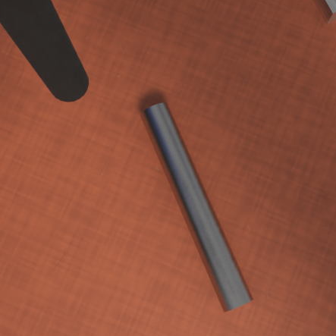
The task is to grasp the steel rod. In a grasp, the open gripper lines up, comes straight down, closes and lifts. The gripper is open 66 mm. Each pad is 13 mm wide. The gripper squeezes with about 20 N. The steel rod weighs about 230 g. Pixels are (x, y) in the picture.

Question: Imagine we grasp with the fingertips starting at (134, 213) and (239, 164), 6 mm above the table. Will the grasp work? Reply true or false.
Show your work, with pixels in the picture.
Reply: Way in: clear.
The fingers overlap it by 11 mm from their tips.
Width at the pads: 17 mm
Once gripped, the pads press on it head-on.
Weight: about 230 g
Center of mass: (194, 204), 10 mm horizontally from the middle of where it's gripped
The pads can hold that.
Answer: true
